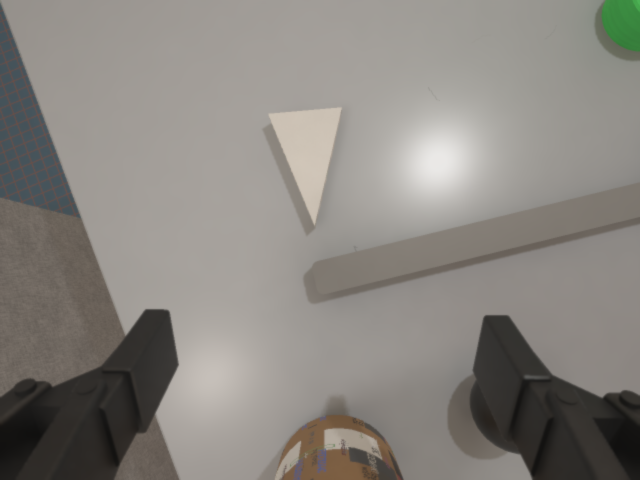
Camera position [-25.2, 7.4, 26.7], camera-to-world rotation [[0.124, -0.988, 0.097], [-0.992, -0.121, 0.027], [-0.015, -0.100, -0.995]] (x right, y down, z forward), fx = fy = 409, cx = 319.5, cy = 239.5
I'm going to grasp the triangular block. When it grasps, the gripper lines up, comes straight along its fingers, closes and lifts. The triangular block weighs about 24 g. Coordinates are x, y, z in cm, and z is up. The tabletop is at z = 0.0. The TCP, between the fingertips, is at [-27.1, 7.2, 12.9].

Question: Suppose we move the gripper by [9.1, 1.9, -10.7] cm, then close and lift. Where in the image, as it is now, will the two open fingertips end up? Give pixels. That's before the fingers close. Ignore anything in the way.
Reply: [231, 160] and [394, 162]

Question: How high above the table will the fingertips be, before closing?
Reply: 2.2 cm

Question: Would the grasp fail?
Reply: Yes

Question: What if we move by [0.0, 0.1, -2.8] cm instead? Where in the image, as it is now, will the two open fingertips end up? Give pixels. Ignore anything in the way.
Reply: [199, 328] and [449, 332]

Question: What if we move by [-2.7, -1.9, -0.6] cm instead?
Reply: [223, 425] and [520, 431]

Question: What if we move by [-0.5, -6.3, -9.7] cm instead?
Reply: [347, 338] and [526, 341]
